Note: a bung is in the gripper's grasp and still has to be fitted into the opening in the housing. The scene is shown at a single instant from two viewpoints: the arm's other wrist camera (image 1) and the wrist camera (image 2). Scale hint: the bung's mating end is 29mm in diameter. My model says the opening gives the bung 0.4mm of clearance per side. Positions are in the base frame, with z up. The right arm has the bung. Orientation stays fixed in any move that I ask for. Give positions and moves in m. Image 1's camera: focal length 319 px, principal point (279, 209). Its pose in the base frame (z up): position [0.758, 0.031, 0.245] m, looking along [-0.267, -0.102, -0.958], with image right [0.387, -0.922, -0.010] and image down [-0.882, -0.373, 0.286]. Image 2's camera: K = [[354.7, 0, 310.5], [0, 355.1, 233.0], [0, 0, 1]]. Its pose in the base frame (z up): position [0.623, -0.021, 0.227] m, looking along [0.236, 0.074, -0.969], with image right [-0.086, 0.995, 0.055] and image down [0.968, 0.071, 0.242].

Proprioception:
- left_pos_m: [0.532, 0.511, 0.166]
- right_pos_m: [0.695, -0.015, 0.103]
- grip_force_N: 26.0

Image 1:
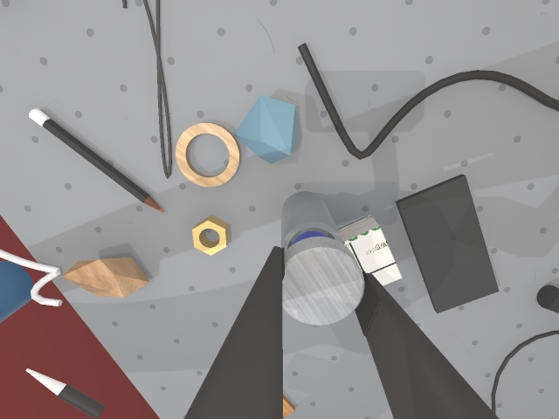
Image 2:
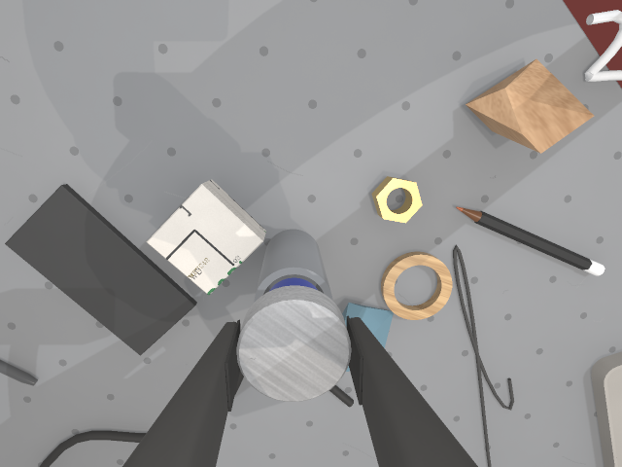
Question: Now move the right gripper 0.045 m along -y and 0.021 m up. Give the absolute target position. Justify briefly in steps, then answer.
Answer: Now at [0.695, -0.015, 0.103]
Move by [0.000, -0.045, 0.021]
x: 0.695 + 0.000 = 0.695
y: -0.015 - 0.045 = -0.060
z: 0.103 + 0.021 = 0.124
Answer: [0.695, -0.060, 0.124]
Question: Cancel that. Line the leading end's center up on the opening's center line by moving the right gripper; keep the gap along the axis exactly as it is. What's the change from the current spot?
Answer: [0.000, 0.000, 0.000]
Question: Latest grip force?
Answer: 26.0 N
